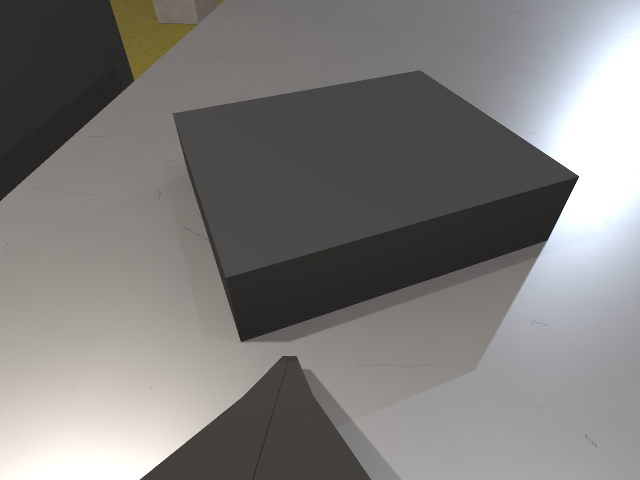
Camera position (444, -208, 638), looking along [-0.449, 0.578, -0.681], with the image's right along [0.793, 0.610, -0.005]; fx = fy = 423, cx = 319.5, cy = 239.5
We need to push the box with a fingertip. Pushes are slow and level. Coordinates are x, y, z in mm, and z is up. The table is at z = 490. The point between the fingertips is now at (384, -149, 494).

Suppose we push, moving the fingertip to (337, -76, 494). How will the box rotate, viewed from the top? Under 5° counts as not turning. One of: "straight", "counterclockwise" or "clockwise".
clockwise

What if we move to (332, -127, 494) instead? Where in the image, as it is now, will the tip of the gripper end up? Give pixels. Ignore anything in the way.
(235, 273)
